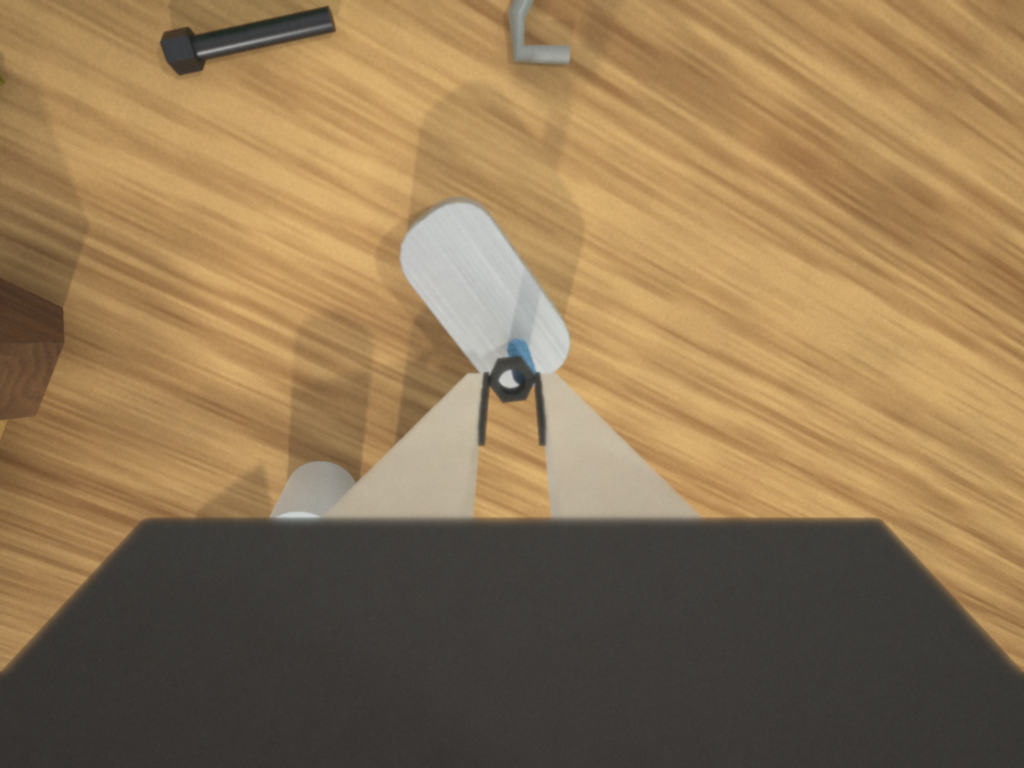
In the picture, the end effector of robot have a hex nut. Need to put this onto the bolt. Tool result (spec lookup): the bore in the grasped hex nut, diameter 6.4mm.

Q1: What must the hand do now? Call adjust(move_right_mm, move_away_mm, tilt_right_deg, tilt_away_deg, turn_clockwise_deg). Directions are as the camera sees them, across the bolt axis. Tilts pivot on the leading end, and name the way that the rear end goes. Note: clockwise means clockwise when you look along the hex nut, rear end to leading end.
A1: adjust(3.2, 0.8, 0, 0, 0)
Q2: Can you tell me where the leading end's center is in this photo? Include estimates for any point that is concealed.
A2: (510, 375)
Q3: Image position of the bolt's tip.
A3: (524, 375)
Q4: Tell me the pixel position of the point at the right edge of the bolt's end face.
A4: (536, 372)
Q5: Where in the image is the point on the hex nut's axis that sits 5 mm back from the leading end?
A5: (512, 382)
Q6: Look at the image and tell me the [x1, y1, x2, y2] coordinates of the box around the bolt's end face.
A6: [512, 363, 536, 386]
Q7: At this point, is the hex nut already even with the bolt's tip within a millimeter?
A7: Yes
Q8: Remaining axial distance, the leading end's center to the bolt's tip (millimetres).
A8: 0.2 mm
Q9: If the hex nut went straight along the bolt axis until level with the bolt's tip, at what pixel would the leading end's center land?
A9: (510, 375)
